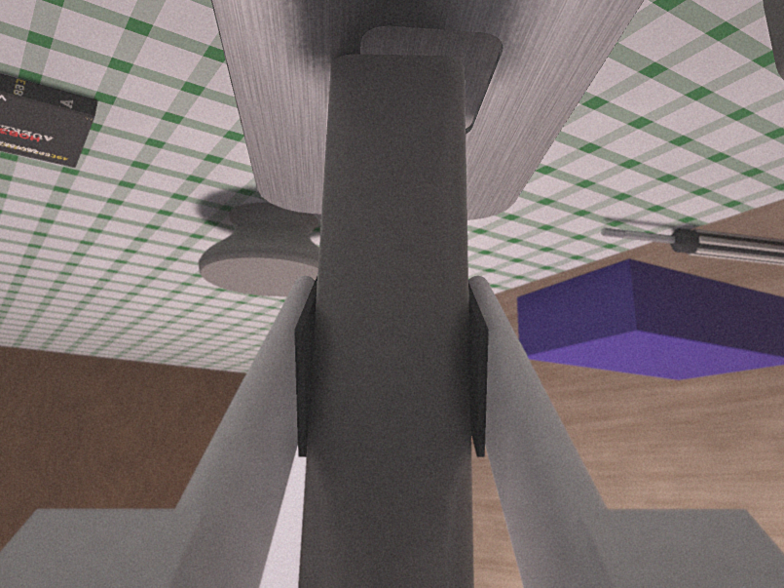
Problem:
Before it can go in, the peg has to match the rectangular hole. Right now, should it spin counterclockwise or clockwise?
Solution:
clockwise

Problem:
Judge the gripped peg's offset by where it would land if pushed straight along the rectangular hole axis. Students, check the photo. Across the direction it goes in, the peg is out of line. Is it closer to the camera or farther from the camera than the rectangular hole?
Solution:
Farther

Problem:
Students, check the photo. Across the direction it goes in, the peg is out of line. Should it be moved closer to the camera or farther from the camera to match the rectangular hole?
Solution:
Closer

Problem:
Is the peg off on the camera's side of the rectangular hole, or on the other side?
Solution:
the other side

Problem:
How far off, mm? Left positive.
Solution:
5.7 mm

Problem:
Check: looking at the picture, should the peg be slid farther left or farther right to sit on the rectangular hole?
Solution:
Farther right
